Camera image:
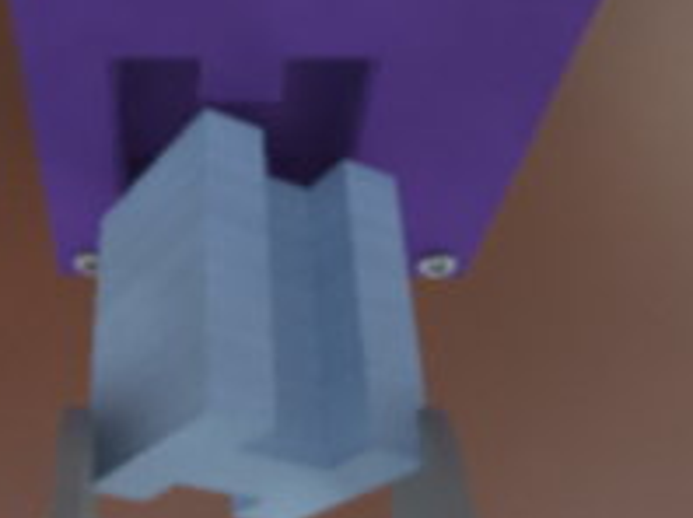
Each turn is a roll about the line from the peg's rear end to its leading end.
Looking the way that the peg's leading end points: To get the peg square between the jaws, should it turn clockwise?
No
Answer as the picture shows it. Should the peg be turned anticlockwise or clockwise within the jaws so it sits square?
Anticlockwise
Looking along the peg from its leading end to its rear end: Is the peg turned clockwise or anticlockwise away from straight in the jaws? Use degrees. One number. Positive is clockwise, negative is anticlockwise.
-28.8
